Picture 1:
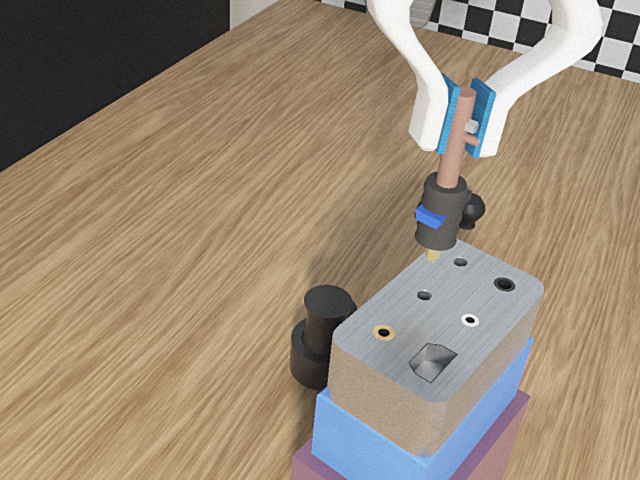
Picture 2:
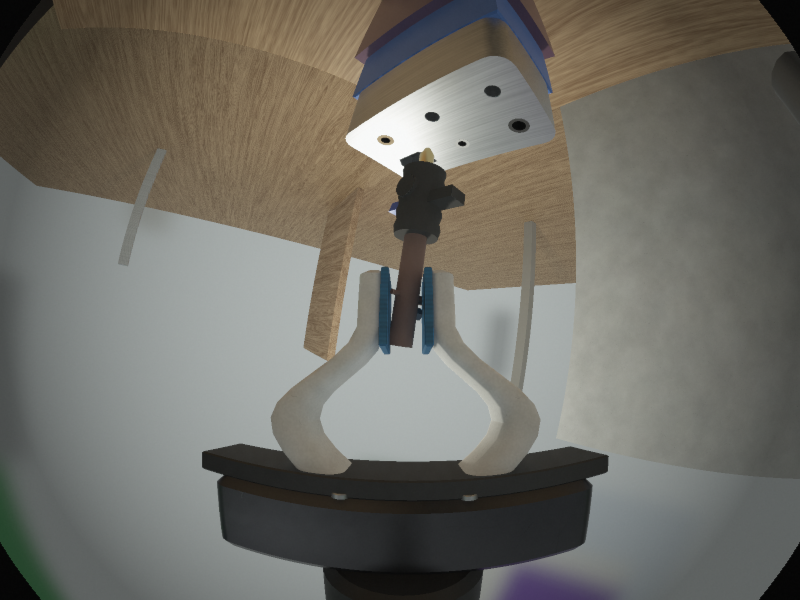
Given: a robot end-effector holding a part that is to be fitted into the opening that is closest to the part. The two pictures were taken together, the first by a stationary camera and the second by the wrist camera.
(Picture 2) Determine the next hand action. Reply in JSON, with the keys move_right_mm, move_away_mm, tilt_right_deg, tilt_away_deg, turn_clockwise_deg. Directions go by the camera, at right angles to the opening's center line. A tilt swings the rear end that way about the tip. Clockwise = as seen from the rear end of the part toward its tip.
{"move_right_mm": 0.0, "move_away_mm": 0.1, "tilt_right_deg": 0, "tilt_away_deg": 0, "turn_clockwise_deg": 0}

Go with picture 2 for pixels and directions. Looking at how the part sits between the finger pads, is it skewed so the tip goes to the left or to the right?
Right
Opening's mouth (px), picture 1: (424, 295)
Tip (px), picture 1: (431, 260)
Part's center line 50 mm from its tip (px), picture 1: (452, 152)
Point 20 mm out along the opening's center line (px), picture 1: (431, 257)
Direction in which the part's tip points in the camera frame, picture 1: [-0.07, 0.79, 0.61]
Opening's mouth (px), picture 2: (432, 116)
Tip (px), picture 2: (427, 149)
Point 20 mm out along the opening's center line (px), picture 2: (427, 153)
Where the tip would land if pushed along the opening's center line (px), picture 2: (432, 116)
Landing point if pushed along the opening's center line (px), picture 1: (424, 294)

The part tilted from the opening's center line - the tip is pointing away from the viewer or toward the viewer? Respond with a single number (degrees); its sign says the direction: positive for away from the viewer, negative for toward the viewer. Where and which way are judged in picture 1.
0
